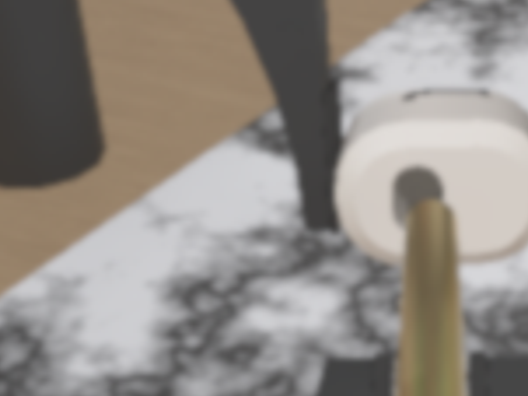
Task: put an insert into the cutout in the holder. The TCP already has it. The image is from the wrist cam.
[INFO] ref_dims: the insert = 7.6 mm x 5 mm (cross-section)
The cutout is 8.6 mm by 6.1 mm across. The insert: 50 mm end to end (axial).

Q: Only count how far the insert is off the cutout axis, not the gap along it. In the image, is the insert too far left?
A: No
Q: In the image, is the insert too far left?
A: No
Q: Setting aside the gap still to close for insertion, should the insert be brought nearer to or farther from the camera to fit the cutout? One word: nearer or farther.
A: farther
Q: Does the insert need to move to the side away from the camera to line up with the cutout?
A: Yes
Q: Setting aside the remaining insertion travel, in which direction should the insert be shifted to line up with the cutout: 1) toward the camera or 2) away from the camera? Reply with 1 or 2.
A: 2
